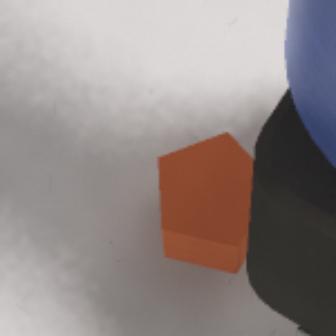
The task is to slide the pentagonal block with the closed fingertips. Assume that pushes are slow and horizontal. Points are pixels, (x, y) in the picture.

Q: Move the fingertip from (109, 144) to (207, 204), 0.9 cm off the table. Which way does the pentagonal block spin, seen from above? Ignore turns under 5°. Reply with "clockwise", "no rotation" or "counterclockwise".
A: no rotation
